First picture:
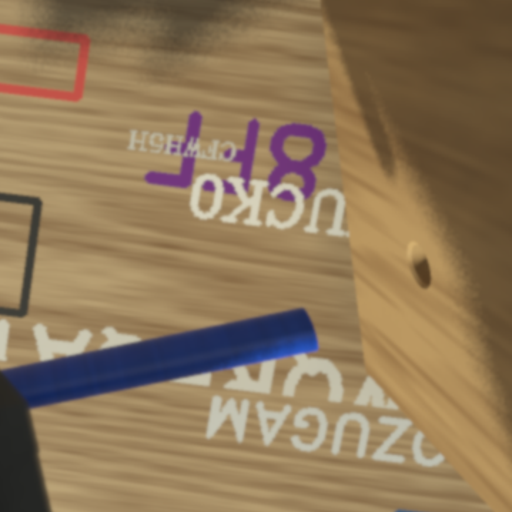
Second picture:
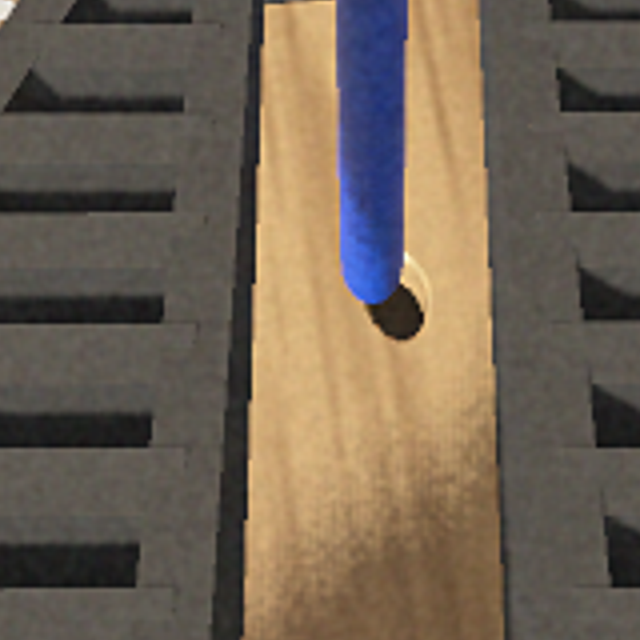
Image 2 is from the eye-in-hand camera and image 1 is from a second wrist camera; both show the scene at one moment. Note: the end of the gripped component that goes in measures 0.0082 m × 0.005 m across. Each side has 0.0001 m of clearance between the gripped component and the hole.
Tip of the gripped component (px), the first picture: (309,328)
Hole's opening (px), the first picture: (418,265)
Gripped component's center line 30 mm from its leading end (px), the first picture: (76,376)
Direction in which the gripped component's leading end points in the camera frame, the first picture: [0.97, -0.21, -0.08]
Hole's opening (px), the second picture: (397,295)
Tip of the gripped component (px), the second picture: (372,258)
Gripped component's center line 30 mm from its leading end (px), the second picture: (371,13)
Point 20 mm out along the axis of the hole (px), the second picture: (409,157)
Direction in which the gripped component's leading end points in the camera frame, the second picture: [0.01, 0.71, 0.71]
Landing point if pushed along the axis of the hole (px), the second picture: (364,369)
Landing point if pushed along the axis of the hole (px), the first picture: (440,307)
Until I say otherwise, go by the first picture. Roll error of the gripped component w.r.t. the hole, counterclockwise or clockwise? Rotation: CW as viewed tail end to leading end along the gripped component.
Clockwise
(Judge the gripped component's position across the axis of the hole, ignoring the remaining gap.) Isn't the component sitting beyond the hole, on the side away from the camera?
No
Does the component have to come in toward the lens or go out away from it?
out
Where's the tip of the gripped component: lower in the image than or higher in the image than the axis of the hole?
Lower
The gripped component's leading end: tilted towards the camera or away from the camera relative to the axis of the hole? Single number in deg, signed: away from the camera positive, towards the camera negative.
-1
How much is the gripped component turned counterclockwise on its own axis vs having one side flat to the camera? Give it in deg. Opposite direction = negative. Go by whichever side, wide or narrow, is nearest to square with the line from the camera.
-27
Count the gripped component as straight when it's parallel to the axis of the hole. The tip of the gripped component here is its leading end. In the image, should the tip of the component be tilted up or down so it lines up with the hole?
down
